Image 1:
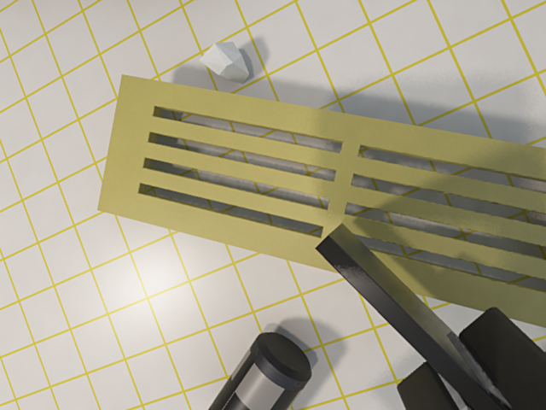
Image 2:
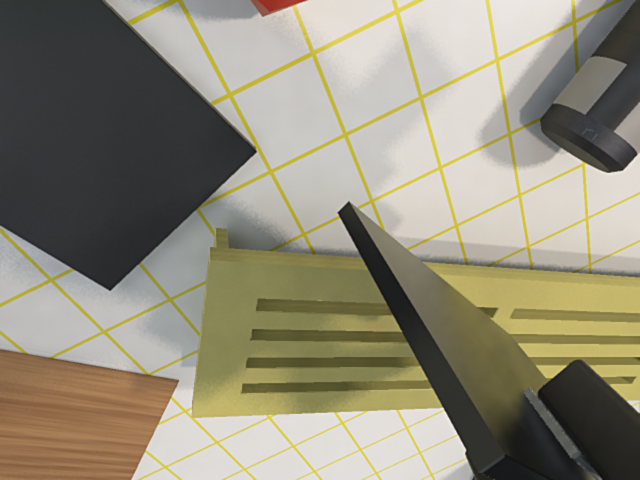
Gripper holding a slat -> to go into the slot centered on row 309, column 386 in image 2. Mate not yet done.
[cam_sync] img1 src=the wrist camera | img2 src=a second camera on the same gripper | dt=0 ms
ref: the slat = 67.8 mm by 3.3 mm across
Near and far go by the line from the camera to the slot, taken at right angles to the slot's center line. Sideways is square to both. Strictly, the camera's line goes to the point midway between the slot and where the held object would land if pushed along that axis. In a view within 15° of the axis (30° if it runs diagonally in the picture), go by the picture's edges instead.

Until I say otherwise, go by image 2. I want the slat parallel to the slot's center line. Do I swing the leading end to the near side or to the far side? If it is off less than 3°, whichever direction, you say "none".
none

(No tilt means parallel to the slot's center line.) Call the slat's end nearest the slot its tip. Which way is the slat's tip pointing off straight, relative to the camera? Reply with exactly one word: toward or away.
toward

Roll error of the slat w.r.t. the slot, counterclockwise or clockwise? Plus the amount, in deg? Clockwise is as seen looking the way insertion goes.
32° clockwise

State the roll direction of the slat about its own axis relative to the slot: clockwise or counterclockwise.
Clockwise

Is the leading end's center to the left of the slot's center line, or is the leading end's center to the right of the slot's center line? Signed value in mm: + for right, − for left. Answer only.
14.1

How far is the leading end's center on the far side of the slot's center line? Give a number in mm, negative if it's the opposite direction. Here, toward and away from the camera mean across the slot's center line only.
-6.0

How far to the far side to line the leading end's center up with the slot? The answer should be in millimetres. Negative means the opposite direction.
6.0
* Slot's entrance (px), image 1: [449, 263]
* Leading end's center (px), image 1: [421, 308]
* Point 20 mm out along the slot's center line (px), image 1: [468, 277]
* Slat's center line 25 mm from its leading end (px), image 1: [439, 336]
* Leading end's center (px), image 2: [437, 283]
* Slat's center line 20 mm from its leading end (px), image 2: [482, 344]
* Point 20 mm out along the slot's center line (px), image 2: [417, 366]
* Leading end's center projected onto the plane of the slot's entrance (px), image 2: [424, 266]
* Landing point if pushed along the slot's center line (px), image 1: [417, 301]

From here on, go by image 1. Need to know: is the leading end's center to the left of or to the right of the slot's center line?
Left

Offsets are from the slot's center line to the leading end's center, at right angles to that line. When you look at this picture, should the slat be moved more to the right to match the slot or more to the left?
right
